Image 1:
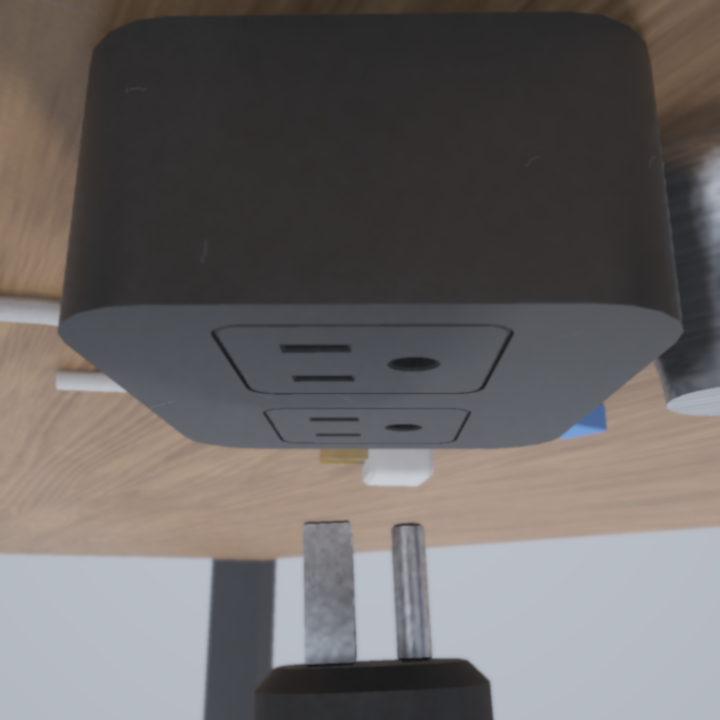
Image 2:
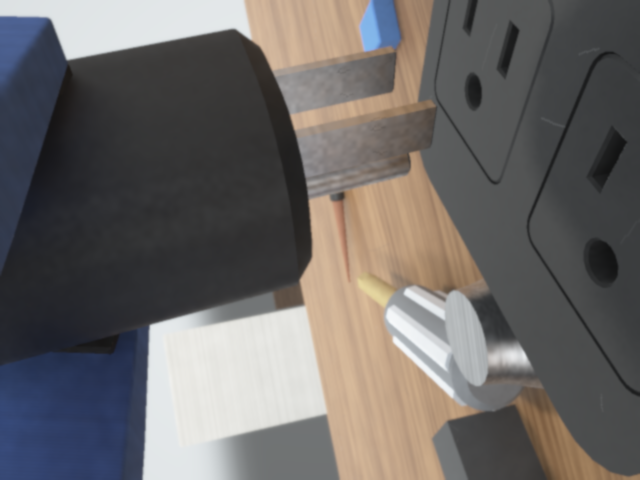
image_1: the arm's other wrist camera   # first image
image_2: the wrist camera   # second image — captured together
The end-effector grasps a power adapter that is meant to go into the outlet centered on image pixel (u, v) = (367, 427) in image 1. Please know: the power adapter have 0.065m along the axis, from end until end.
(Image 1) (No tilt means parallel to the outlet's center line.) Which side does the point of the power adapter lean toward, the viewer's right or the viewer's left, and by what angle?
The viewer's left, 2°
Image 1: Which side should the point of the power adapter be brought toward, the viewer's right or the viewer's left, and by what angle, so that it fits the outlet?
The viewer's right, 2°
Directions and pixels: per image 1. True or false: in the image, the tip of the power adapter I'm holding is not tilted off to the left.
False
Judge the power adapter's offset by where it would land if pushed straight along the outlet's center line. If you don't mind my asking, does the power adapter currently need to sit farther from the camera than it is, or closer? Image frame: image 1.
farther
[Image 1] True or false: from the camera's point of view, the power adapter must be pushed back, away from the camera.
True
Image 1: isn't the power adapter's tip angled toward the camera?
no
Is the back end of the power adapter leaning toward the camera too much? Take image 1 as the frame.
Yes
